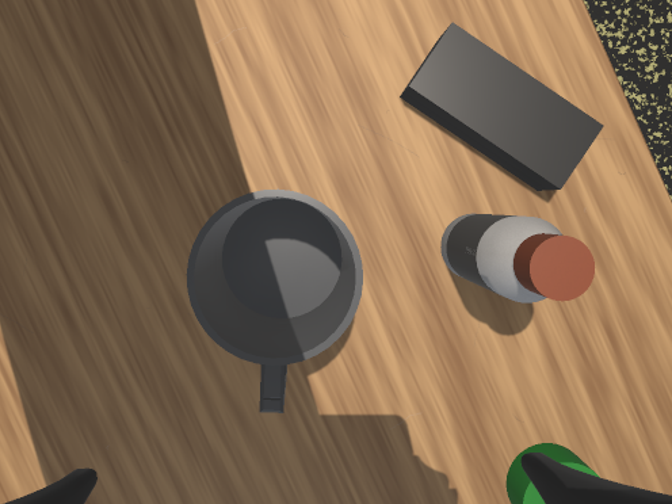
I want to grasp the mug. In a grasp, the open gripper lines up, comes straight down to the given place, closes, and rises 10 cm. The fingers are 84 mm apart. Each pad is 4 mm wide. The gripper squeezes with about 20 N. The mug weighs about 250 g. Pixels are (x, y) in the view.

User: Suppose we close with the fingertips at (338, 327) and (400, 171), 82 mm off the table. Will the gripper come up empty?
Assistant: Yes
